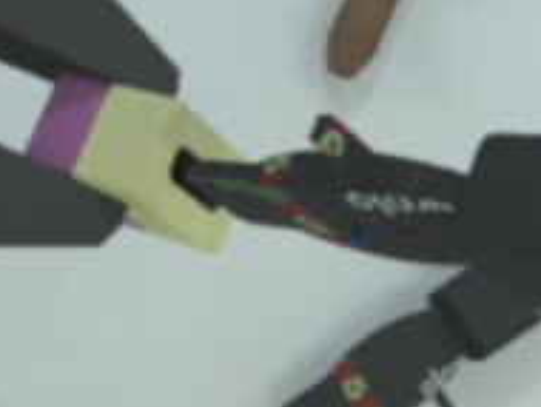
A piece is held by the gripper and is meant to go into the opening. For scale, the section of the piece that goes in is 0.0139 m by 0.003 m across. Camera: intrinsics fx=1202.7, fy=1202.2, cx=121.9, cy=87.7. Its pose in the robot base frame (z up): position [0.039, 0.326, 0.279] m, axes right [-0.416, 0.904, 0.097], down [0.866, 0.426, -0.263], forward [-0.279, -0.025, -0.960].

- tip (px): (214, 191)
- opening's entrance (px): (198, 180)
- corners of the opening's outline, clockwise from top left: (180, 145), (227, 184), (215, 213), (167, 175)
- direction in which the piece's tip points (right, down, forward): [-0.62, 0.00, 0.79]
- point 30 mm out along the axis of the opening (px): (379, 230)
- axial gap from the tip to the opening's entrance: 12 mm
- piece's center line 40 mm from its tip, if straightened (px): (501, 271)
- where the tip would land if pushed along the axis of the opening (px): (144, 171)
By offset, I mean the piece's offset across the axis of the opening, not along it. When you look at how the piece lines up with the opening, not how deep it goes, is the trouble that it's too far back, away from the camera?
No
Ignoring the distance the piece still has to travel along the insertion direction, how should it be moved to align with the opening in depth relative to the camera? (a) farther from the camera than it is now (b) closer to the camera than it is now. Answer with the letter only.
a
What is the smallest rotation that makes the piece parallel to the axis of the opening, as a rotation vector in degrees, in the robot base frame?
[-17, 1, -2]
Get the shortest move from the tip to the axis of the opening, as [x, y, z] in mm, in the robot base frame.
[-4.8, 8.1, -10.5]
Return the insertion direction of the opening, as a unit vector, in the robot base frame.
[0.00, -0.79, -0.61]
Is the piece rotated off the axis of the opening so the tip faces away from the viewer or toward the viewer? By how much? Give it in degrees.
away, 16.0°
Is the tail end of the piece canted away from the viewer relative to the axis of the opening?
no
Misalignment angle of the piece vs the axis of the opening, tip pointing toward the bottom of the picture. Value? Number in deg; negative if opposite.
6.7
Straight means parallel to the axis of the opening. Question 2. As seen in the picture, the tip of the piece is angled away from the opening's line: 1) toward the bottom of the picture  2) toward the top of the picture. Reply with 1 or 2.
1
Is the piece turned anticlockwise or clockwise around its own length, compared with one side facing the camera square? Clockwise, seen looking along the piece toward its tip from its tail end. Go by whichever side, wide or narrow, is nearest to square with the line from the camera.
clockwise
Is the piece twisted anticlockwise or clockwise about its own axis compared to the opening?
clockwise
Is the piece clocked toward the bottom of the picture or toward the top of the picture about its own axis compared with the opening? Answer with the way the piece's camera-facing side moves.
up
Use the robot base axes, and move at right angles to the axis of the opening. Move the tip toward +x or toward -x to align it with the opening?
-x
